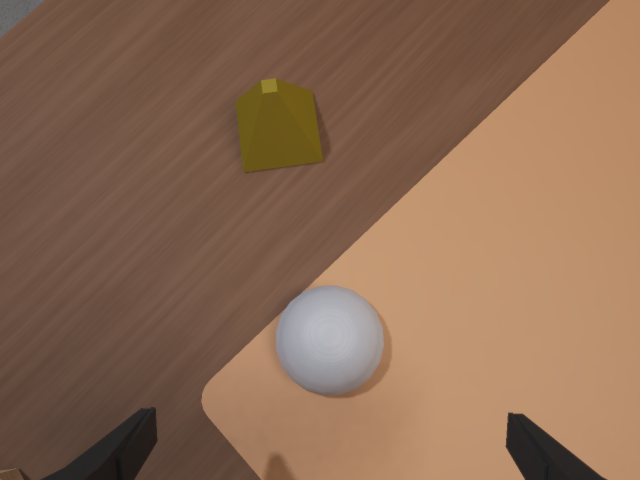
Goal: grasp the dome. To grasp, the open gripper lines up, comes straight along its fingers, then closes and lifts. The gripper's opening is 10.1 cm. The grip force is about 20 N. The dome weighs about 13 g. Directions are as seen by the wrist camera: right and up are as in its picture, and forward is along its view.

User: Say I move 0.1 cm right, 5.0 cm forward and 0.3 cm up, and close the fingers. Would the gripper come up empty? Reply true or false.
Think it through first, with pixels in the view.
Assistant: Open fingertips: (200, 370) and (461, 373)
Their height above the table: 0.8 cm
Way in: clear.
The fingers overlap it by 0.9 cm from their tips.
They meet a corner or a slope.
That's too steep for friction to hold.
Answer: true

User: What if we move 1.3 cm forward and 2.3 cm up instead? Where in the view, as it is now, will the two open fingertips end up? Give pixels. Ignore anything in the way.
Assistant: (169, 338) and (491, 341)

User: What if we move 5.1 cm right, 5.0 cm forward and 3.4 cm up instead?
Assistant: (328, 291) and (591, 293)

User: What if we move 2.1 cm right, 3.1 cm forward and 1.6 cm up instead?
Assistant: (243, 346) and (534, 349)

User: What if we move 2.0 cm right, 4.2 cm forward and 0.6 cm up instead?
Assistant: (245, 368) and (519, 371)

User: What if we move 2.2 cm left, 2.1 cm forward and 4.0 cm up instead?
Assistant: (109, 280) and (414, 283)

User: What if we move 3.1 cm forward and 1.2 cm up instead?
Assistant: (185, 356) and (473, 360)
